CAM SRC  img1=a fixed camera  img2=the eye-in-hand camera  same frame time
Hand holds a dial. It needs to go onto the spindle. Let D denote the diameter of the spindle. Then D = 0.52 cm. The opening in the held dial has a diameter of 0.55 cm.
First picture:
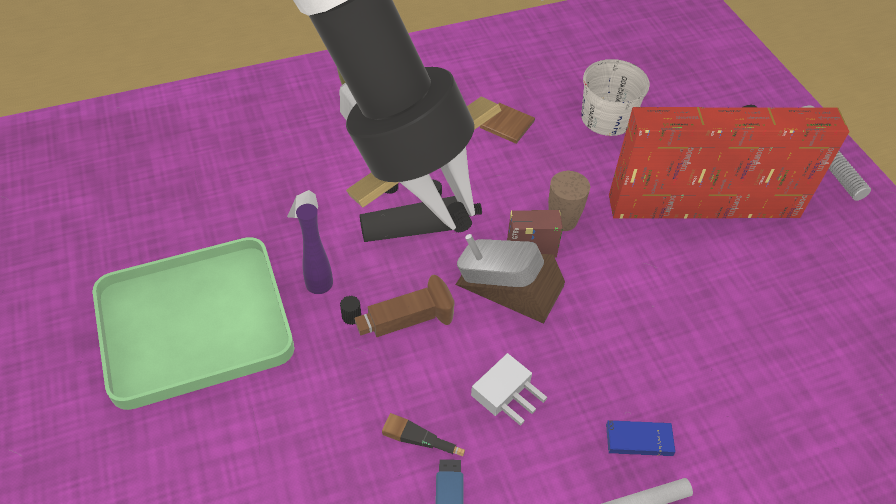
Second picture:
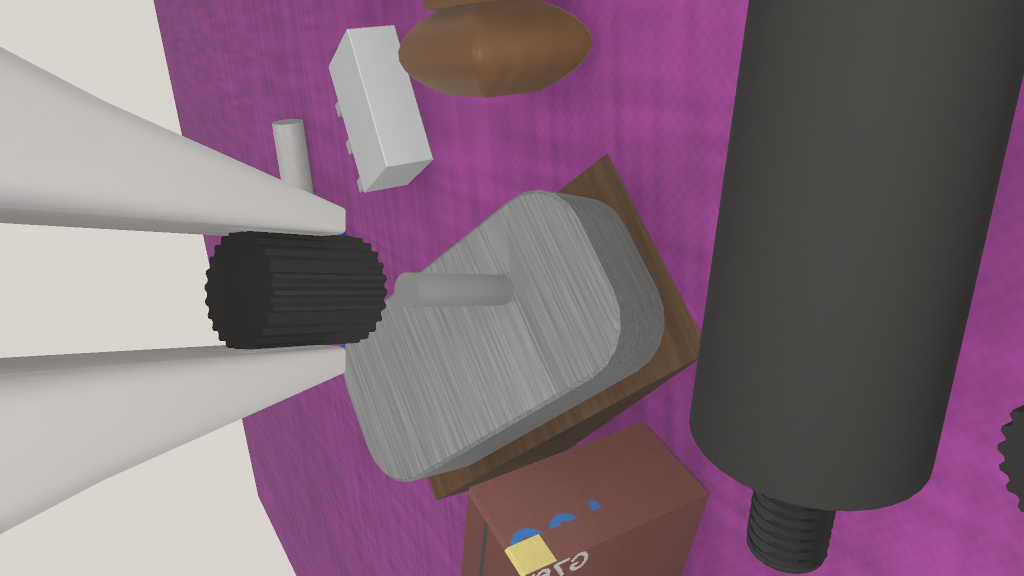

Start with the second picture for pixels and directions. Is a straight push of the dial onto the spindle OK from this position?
Yes. It's lined up and straight, so slide it straight on.
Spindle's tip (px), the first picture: (468, 236)
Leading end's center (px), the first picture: (463, 225)
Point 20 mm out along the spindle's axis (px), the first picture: (458, 216)
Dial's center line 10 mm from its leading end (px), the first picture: (457, 215)
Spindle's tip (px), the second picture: (406, 290)
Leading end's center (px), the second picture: (350, 289)
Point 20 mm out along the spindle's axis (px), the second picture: (292, 289)
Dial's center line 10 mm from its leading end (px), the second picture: (289, 289)
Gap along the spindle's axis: 10.5 mm
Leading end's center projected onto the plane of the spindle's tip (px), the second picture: (406, 290)
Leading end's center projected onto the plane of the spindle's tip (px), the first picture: (468, 236)
